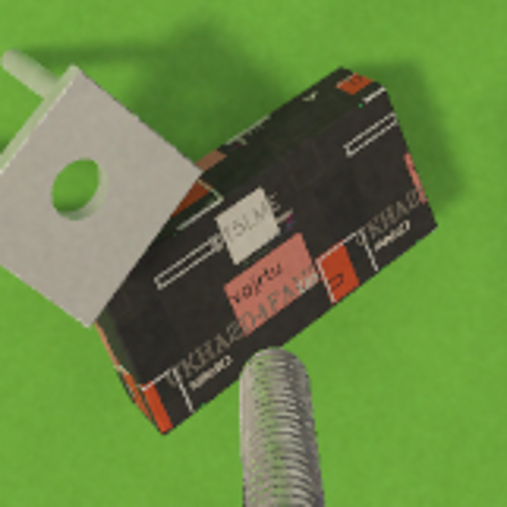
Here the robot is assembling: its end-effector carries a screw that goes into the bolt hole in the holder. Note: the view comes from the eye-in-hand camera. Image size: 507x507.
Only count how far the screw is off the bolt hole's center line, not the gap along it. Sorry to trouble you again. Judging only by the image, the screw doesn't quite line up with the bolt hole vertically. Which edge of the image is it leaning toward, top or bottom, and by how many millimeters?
Bottom, 2.9 mm
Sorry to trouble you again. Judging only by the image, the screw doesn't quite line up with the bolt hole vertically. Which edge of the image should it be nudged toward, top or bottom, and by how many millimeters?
Top, 2.9 mm
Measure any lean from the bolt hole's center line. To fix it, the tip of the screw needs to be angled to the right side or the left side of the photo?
It needs to be angled to the left side.
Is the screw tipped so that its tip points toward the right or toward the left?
Its tip points toward the right.
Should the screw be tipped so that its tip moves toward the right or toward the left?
Its tip should move toward the left.
